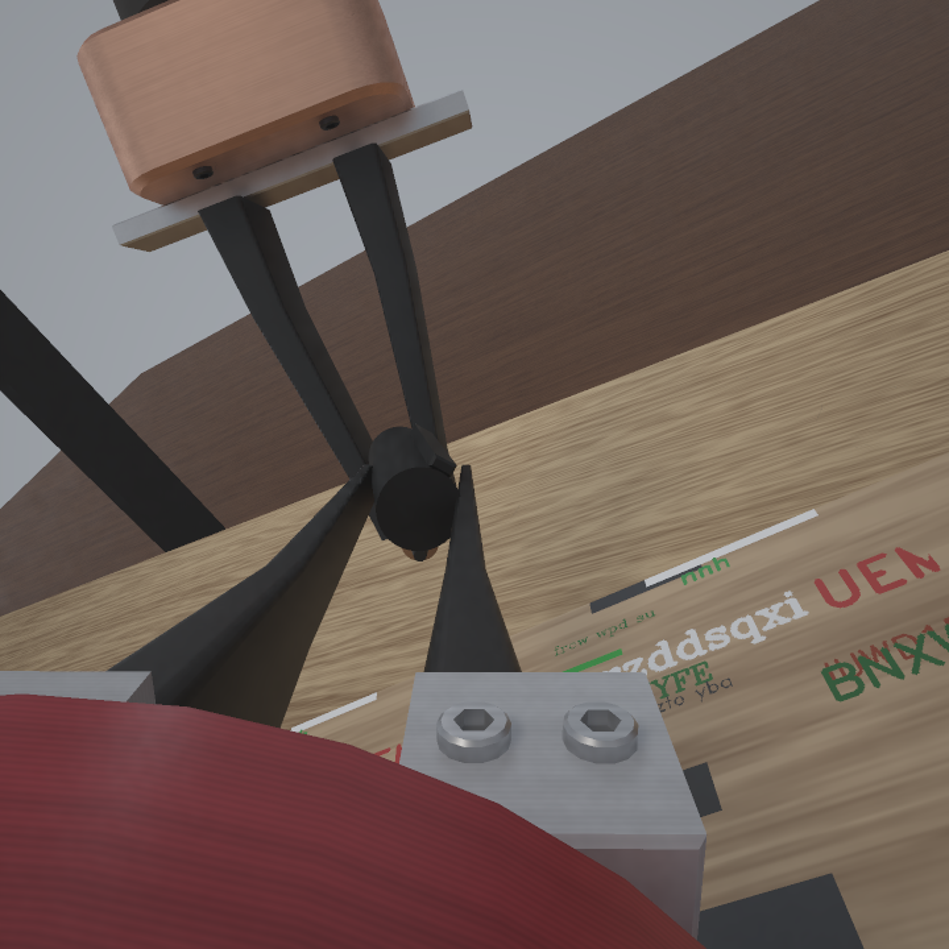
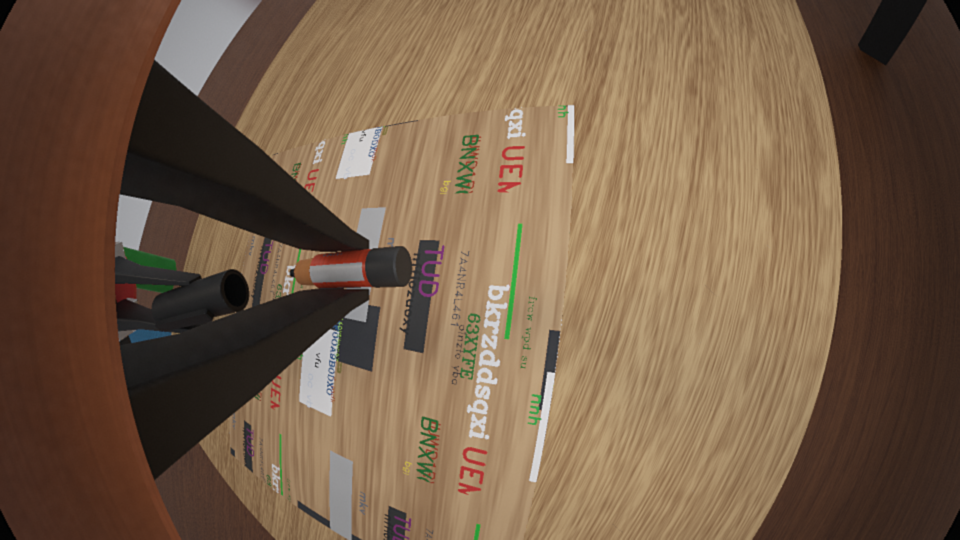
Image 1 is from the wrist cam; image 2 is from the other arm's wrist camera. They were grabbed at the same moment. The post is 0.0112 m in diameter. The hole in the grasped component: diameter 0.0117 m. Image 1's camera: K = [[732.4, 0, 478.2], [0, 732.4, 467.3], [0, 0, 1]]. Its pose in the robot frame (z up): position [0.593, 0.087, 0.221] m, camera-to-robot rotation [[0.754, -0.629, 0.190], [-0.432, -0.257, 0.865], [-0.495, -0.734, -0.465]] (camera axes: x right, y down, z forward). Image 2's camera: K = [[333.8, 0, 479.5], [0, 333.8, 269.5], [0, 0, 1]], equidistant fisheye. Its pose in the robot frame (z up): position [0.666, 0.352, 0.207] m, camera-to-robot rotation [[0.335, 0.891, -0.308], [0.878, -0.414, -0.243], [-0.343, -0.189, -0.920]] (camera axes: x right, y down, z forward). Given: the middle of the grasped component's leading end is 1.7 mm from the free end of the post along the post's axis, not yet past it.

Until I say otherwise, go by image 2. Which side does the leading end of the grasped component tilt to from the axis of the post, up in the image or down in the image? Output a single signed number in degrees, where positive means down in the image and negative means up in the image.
-9
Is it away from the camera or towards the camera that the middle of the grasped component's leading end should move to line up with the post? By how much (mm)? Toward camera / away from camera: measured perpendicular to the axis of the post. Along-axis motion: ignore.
28.8 mm away
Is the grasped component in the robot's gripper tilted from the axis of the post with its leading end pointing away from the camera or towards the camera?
away
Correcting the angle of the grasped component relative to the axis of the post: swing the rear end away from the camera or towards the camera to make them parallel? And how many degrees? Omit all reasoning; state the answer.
9 degrees away
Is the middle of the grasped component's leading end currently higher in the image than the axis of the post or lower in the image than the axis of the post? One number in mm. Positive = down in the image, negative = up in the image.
5.4
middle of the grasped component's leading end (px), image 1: [399, 456]
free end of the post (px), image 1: [420, 556]
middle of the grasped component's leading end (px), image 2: [235, 290]
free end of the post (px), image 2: [292, 273]
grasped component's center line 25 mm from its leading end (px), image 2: [197, 300]
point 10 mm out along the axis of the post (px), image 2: [276, 274]
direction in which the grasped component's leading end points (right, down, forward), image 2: [0.98, -0.20, -0.08]
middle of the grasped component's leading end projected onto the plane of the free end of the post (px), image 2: [238, 290]
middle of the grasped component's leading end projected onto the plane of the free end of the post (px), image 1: [399, 454]
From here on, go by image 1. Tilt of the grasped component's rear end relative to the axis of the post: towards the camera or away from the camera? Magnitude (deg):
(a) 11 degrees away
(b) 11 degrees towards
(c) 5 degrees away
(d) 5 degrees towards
b
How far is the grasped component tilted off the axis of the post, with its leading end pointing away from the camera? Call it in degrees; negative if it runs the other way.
11
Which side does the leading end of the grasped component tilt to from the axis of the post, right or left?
left
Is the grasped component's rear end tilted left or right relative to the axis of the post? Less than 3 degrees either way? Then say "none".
right
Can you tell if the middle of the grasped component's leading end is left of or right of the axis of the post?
left
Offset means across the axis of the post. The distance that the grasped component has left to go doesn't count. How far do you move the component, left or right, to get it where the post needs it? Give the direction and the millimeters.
5.6 mm right
